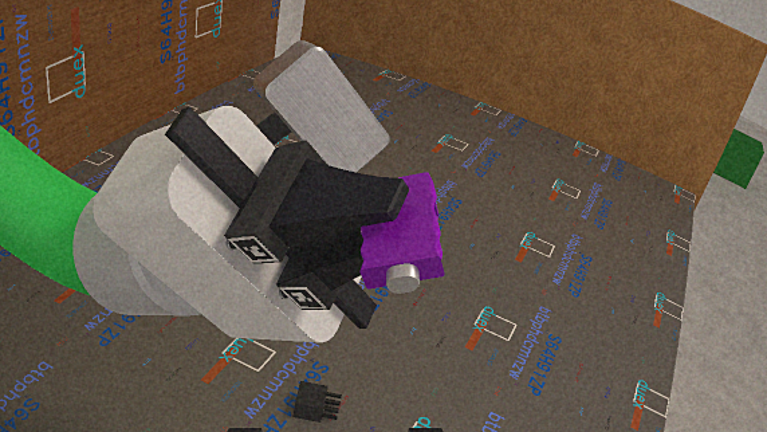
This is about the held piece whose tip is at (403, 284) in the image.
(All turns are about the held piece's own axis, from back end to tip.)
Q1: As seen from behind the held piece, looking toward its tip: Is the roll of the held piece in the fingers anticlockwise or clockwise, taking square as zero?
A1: anticlockwise
